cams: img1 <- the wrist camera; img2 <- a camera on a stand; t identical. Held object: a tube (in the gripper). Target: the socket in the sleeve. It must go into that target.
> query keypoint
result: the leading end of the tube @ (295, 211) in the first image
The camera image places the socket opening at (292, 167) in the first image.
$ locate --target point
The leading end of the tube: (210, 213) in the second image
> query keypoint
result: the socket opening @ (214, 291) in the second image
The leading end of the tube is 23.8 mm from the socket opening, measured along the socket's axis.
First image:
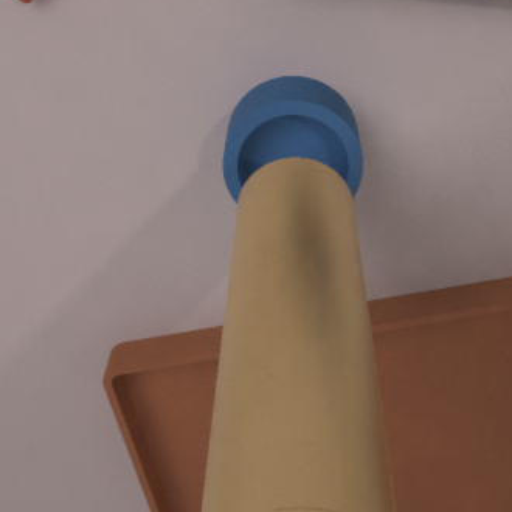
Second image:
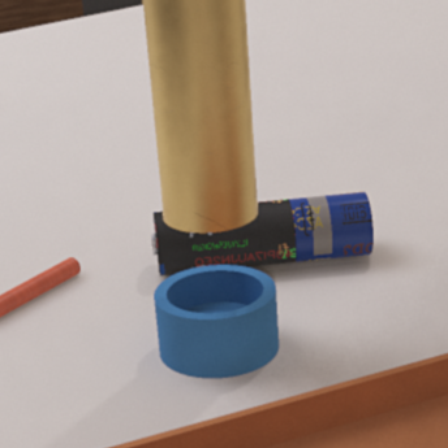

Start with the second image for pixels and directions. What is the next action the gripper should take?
It's lined up and straight, so slide it straight in.

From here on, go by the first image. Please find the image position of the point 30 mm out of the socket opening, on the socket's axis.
(293, 223)

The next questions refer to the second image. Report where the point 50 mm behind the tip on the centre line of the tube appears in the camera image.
(196, 35)

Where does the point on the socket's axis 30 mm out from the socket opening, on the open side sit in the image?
(207, 193)

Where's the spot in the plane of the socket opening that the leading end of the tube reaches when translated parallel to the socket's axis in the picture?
(216, 291)

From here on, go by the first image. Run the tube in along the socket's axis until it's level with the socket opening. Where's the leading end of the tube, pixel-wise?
(294, 167)
